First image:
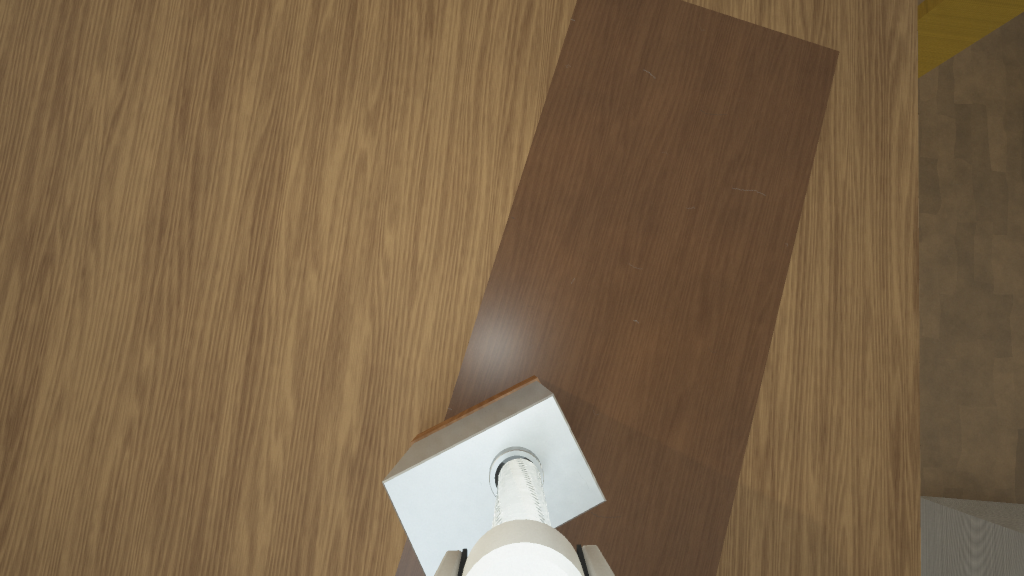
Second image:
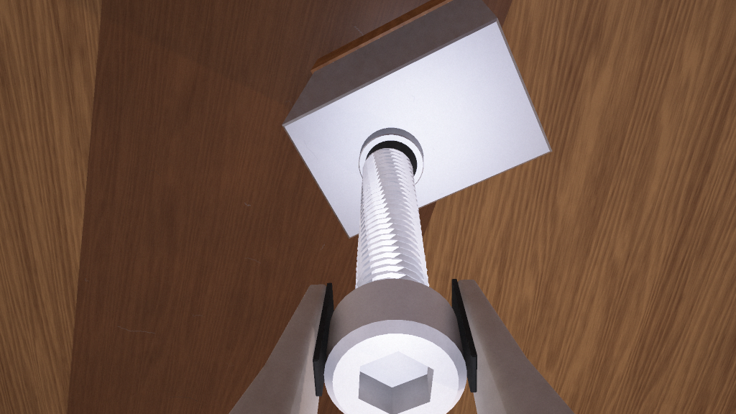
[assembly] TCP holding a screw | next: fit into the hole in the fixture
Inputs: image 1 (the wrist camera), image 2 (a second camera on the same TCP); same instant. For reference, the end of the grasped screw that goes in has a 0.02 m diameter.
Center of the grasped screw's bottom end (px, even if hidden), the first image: (519, 479)
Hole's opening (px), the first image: (516, 478)
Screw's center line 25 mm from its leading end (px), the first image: (520, 495)
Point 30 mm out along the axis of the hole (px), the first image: (520, 497)
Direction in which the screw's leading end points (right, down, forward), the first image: [-0.01, 0.12, 0.99]
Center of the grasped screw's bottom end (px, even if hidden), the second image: (387, 170)
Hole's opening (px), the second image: (391, 165)
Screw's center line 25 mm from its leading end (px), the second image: (388, 198)
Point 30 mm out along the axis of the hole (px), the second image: (388, 196)
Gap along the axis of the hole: 0.5 cm
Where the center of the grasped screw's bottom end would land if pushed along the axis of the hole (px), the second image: (388, 166)
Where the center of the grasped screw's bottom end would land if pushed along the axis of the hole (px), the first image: (519, 477)
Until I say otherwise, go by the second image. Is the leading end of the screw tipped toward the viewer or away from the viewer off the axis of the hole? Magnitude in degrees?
0°
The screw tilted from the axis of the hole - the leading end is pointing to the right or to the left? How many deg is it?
Left, 3°
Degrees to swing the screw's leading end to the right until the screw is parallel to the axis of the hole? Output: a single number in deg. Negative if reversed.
3
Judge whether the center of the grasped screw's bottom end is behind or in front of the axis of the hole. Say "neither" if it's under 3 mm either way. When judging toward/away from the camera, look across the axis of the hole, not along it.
neither
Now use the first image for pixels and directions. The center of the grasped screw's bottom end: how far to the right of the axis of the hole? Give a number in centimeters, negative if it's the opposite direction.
0.1
